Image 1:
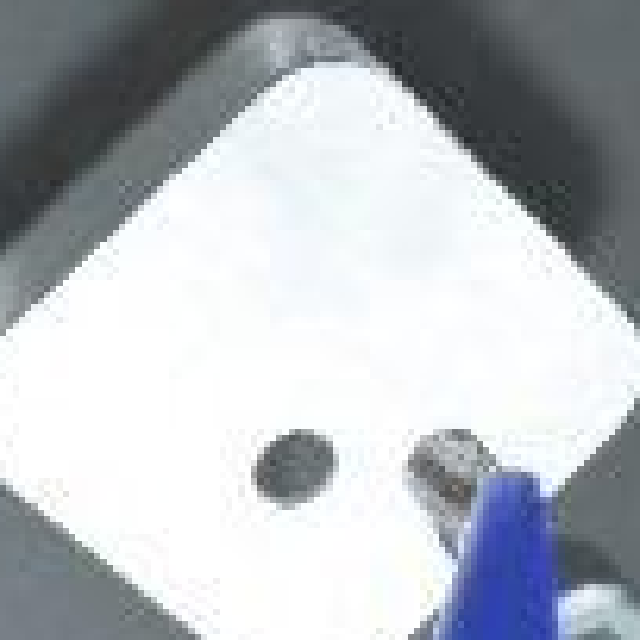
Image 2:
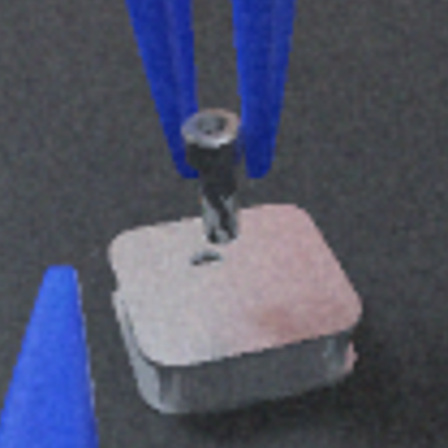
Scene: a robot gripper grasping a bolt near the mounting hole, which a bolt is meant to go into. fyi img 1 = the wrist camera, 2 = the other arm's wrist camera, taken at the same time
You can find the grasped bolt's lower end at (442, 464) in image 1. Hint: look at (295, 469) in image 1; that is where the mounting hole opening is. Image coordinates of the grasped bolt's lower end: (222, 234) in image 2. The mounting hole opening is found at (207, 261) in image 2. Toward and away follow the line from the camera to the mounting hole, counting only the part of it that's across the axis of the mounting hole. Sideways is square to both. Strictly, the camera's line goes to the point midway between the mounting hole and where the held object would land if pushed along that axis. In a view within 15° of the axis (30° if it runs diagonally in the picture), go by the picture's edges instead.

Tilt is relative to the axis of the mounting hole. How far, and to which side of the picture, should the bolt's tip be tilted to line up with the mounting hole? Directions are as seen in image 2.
4.3° to the left

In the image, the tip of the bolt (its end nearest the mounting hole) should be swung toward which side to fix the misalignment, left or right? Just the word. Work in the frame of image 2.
left

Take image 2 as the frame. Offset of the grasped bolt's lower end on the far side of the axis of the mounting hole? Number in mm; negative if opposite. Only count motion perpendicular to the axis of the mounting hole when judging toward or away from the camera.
-11

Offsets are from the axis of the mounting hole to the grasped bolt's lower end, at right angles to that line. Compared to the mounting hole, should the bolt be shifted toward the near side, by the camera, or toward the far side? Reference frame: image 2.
Toward the far side, 11 mm.

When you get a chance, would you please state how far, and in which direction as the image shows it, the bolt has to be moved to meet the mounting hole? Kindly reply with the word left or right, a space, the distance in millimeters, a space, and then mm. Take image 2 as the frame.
left 3 mm
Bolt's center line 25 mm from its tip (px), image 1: (563, 634)
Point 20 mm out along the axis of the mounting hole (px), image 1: (349, 583)
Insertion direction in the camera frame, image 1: [-0.35, -0.23, 0.91]
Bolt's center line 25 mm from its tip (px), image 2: (213, 141)
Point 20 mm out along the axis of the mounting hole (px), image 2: (207, 193)
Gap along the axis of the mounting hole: 17 mm
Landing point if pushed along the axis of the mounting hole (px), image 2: (222, 293)
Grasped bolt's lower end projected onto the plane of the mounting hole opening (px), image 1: (388, 377)
